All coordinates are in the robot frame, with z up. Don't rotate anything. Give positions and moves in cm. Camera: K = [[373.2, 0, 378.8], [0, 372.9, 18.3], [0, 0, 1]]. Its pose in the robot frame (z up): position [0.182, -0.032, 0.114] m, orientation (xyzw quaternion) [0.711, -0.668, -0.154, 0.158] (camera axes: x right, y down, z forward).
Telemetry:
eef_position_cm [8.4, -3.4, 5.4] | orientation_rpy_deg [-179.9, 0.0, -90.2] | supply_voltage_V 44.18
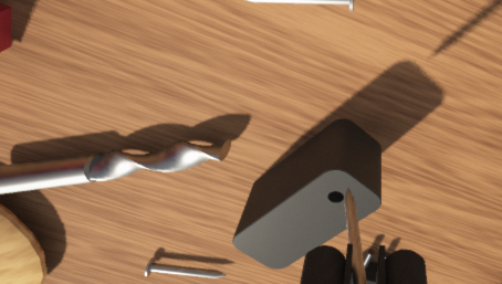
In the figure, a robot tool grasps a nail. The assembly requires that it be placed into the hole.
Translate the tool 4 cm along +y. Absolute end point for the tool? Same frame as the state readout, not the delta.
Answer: [8.4, 0.6, 5.4]
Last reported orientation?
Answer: [-179.9, 0.0, -90.2]
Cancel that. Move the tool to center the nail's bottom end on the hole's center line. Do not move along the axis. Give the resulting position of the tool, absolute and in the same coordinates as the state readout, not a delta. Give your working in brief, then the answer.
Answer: Now at [8.4, -3.4, 5.4]
Move by [-1.0, 0.4, 0.0]
x: 8.4 - 1.0 = 7.4
y: -3.4 + 0.4 = -3.0
z: 5.4 + 0.0 = 5.4
So: [7.4, -3.0, 5.4]
